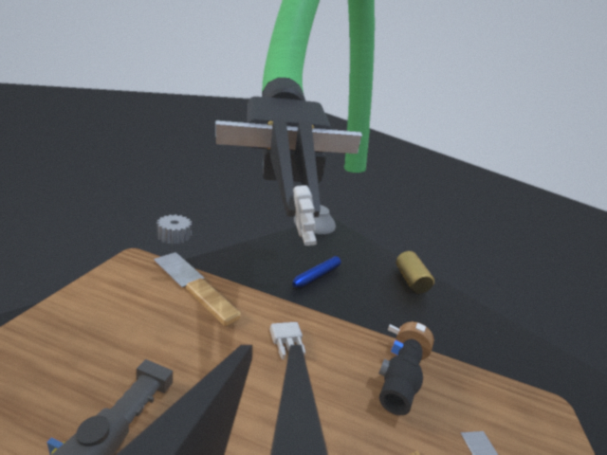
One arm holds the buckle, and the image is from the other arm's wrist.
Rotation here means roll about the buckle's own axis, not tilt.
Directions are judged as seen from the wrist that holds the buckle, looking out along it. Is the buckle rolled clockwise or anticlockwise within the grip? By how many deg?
Clockwise, 9°
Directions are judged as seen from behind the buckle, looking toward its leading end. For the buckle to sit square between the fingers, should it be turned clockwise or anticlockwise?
Anticlockwise
